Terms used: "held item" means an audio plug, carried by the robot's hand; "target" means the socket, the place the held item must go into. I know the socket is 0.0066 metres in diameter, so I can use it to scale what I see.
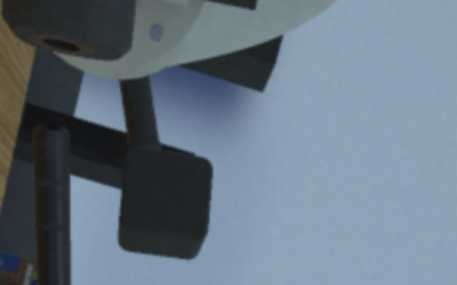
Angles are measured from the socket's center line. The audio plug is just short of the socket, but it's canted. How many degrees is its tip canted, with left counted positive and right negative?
+6°
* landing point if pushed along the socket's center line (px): (57, 38)
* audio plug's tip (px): (51, 126)
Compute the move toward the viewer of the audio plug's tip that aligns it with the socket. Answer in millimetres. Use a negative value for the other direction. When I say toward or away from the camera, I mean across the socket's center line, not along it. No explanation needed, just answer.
-4.0
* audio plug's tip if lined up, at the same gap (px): (55, 130)
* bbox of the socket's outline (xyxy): [42, 38, 80, 51]
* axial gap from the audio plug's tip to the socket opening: 13.9 mm
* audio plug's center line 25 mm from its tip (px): (54, 270)
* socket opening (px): (61, 44)
